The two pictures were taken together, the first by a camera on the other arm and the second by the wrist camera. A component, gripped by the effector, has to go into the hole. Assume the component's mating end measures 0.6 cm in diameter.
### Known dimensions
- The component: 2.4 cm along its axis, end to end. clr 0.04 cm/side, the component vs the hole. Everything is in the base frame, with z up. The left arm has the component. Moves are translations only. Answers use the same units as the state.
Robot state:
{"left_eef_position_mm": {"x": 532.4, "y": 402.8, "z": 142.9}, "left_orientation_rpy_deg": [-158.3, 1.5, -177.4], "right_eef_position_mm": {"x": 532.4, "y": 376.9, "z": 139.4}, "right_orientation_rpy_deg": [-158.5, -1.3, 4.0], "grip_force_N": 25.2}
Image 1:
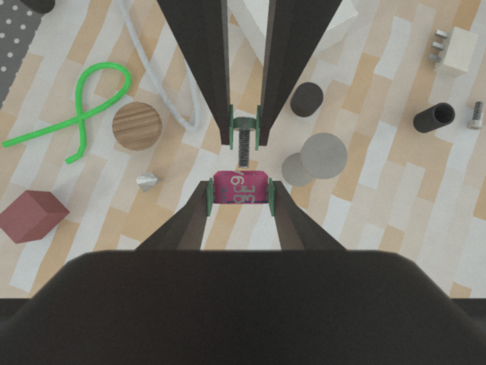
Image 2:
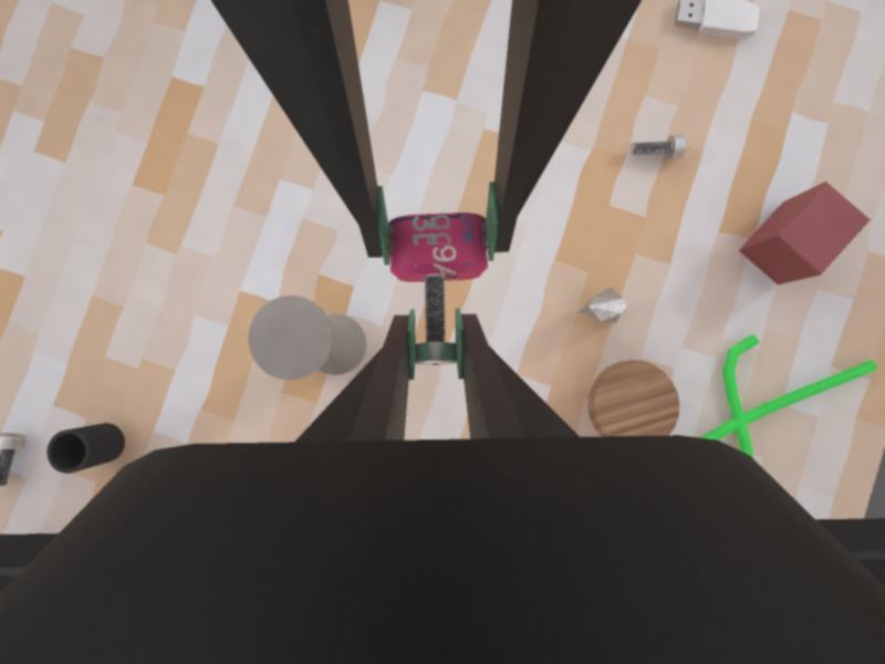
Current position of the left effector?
{"x": 532.4, "y": 402.8, "z": 142.9}
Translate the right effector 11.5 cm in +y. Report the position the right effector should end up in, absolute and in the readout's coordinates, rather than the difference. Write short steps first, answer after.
Now at {"x": 532.4, "y": 376.9, "z": 139.4}
Move by {"x": 0.0, "y": 115.0, "z": 0.0}
x: 532.4 + 0.0 = 532.4
y: 376.9 + 115.0 = 491.9
z: 139.4 + 0.0 = 139.4
Answer: {"x": 532.4, "y": 491.9, "z": 139.4}
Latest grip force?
25.2 N
